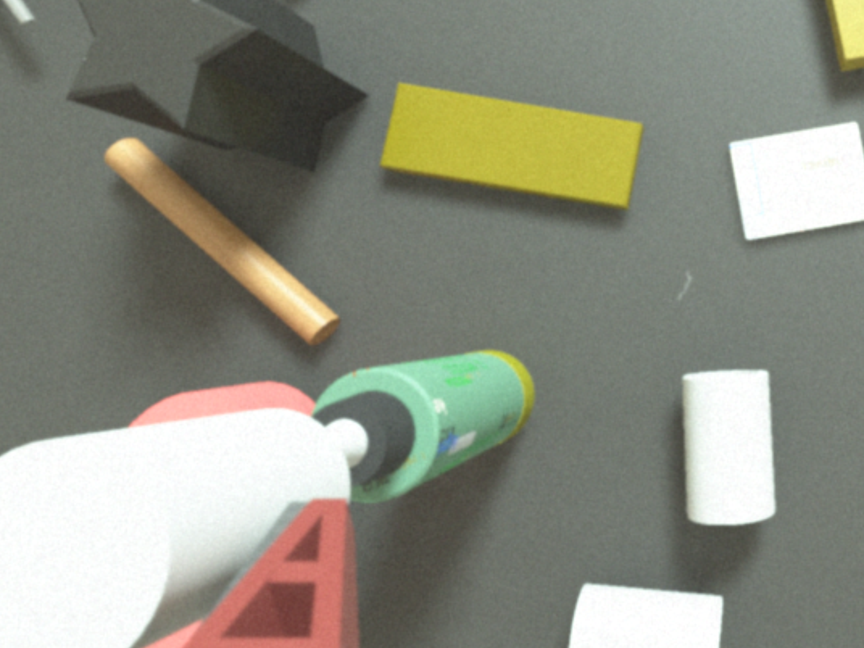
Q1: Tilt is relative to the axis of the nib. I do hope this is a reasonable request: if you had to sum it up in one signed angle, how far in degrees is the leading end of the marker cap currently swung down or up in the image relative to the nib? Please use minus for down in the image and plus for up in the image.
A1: -2°
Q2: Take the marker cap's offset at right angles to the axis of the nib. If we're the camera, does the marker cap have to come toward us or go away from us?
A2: away from us
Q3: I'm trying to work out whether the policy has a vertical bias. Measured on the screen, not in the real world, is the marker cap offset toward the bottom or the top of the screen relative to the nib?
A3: Bottom
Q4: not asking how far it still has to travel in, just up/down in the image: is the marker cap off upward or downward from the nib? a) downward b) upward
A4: a
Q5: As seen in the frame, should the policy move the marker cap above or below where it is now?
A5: Above
